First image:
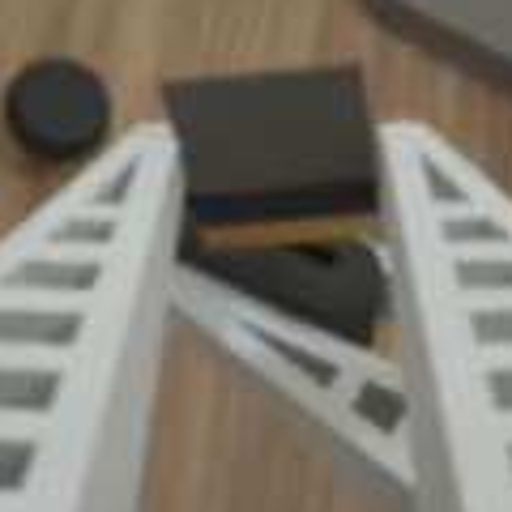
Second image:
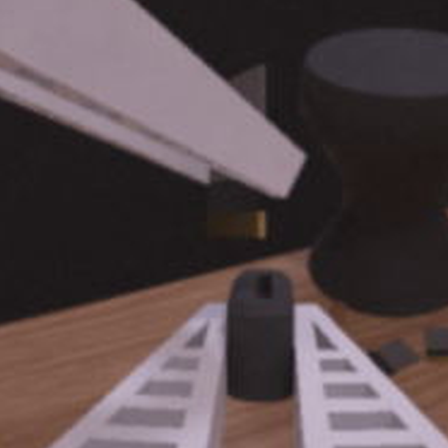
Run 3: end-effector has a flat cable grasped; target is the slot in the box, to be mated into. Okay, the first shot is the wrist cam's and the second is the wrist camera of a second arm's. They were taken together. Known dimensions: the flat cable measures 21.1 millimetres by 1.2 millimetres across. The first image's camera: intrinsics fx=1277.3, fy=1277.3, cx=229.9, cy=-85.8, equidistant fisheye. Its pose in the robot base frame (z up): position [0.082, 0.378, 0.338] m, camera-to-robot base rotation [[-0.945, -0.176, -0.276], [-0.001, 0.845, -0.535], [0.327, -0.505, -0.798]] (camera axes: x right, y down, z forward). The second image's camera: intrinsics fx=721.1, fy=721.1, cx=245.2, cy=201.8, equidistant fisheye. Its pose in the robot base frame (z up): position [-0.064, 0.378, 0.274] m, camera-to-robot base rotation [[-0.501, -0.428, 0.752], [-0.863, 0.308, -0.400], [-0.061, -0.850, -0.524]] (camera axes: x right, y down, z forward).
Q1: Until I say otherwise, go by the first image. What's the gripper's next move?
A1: Swing the flat cable's tail end 7° right and 4° closer to the camera, pivoting on its leading end. Turn it 27° clockwise, as seen from its tail end. Move the flat cable 4.7 mm left and 8.5 mm farther from the camera. Then slide it straight in.

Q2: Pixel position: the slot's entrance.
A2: (256, 226)

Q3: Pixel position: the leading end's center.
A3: (295, 238)

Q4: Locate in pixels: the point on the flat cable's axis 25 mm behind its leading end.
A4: (263, 92)

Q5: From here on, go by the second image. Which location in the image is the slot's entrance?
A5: (264, 284)

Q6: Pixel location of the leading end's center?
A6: (234, 237)

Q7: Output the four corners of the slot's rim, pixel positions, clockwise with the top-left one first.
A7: (258, 272), (270, 272), (270, 297), (256, 297)

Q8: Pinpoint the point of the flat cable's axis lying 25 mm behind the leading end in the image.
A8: (235, 93)

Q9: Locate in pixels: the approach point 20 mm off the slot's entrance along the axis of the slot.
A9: (265, 175)

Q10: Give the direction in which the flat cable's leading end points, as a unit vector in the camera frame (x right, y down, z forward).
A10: [-0.01, 1.00, -0.05]

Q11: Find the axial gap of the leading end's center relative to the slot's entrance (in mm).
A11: 9.9 mm

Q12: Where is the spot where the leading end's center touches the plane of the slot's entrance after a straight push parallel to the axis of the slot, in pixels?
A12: (233, 293)

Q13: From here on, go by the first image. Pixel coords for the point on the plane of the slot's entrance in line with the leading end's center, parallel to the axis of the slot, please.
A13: (295, 282)

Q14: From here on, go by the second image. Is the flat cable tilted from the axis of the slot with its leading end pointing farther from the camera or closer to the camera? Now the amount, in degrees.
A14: Closer, 9°
